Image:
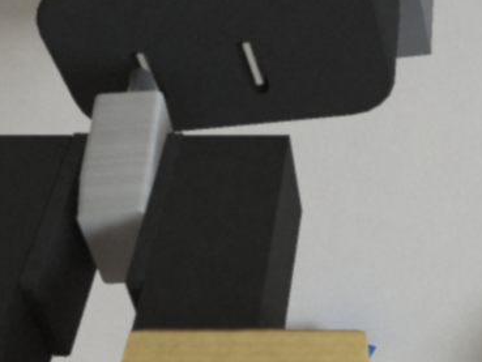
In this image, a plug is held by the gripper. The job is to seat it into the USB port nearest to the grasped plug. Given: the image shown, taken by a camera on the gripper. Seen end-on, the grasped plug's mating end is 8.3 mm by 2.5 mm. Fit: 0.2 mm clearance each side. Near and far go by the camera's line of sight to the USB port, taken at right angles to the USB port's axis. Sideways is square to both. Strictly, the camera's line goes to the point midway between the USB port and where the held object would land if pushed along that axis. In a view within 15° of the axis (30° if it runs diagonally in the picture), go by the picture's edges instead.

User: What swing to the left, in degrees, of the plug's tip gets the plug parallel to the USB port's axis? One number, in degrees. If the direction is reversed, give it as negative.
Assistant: -6

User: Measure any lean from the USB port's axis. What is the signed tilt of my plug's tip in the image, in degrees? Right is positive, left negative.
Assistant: -6°

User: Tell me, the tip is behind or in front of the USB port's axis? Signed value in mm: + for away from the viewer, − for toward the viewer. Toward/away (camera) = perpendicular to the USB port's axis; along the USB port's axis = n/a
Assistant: 0.7

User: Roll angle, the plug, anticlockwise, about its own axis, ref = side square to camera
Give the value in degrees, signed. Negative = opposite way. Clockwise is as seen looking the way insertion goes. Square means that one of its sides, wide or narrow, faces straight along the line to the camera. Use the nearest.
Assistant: 18

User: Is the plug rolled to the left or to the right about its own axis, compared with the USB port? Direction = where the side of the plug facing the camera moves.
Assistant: Right

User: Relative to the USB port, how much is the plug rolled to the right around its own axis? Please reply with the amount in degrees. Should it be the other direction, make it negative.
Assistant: 7

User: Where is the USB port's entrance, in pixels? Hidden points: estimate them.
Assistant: (147, 78)

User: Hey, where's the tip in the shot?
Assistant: (146, 91)

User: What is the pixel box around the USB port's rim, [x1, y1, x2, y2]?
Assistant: [127, 51, 166, 104]

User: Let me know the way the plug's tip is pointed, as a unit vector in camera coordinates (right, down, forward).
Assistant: [-0.10, -0.73, 0.68]

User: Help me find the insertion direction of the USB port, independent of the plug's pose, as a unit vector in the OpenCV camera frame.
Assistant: [0.00, -0.73, 0.69]

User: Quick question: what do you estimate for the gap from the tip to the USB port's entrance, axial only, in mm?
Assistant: 1.7

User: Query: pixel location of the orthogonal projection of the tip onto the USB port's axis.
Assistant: (144, 87)

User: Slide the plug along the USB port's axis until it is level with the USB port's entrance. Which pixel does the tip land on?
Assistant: (149, 83)
